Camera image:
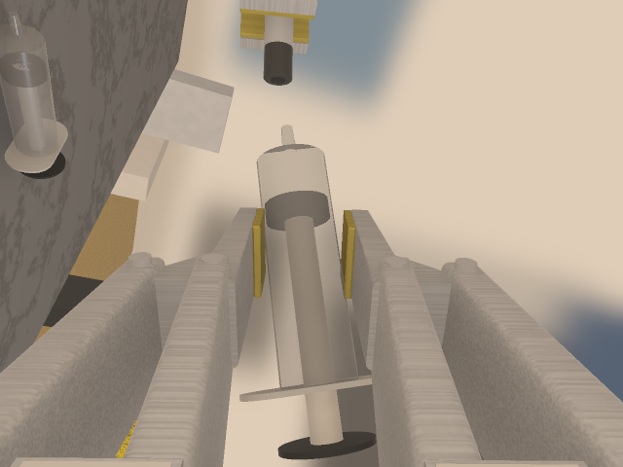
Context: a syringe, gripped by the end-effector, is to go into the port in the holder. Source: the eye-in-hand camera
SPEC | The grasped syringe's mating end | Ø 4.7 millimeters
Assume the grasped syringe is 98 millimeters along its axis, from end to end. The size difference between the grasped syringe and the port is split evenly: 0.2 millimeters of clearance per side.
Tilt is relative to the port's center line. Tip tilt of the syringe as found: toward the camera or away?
As found, the tip is tilted 13° away from the camera.

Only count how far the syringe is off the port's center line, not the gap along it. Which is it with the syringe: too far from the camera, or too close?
Too far from the camera, 10.1 mm.

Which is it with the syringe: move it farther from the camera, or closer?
Move it closer to the camera, 10.1 mm.

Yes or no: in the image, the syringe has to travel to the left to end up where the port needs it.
Yes

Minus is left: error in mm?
3.2 mm

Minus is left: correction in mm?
-3.2 mm

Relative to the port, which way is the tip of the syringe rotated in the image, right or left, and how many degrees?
Left, 7 degrees

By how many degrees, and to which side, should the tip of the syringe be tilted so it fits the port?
7° to the right

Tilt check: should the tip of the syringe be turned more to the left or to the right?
right
